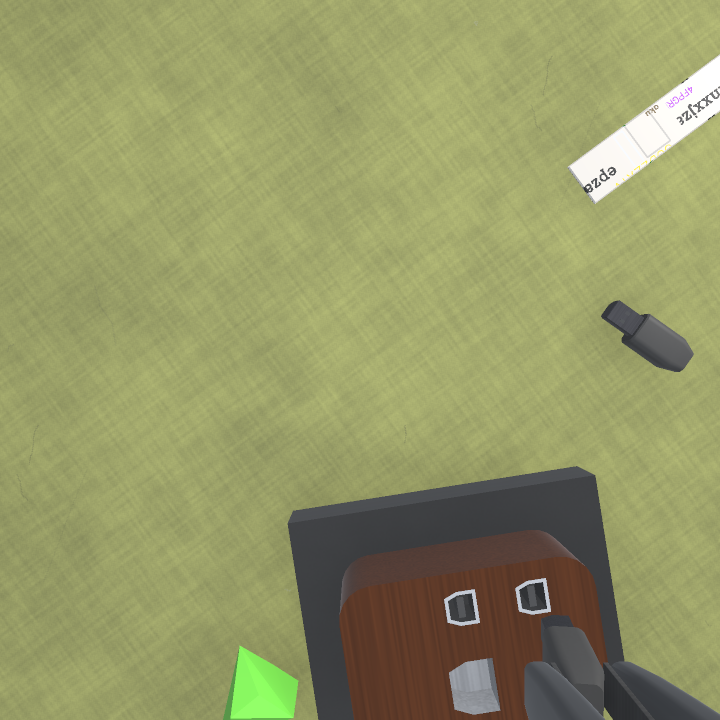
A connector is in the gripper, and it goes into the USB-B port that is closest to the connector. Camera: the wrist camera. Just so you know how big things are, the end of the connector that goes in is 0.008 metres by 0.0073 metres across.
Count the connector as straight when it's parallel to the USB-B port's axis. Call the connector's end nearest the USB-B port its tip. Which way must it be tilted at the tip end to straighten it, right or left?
left
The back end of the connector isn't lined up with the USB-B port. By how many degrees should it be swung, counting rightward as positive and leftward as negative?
+7°
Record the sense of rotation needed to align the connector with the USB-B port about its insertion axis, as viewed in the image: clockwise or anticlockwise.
anticlockwise
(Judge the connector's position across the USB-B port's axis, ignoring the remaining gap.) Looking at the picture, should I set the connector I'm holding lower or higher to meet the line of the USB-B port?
higher
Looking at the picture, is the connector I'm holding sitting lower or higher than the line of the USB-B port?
lower
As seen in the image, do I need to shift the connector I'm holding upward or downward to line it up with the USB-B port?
upward
